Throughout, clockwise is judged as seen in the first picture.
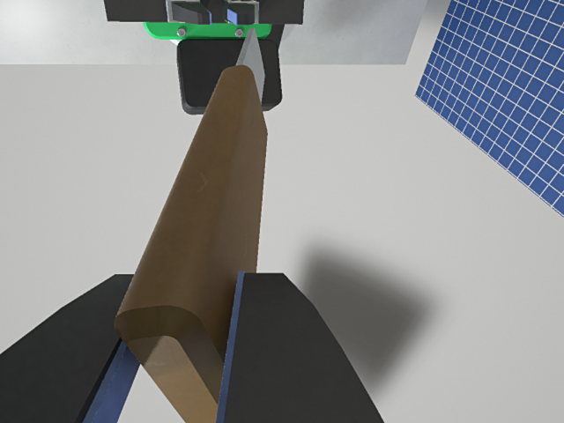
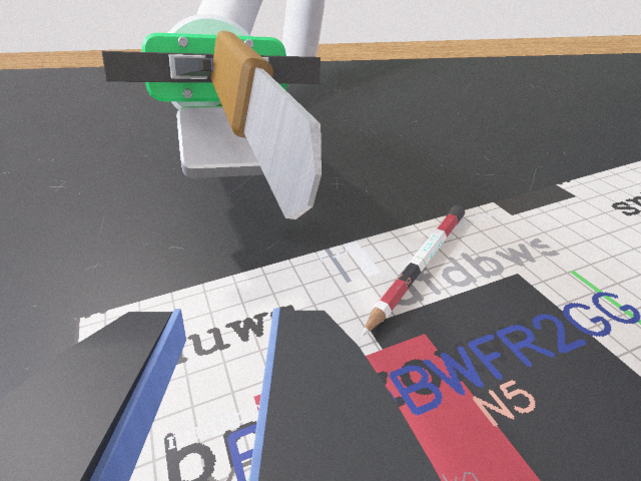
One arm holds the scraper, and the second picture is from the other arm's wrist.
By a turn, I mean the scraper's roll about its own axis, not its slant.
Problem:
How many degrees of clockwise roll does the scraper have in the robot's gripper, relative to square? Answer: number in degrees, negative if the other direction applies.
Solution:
-11.7
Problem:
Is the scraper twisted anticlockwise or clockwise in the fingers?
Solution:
anticlockwise
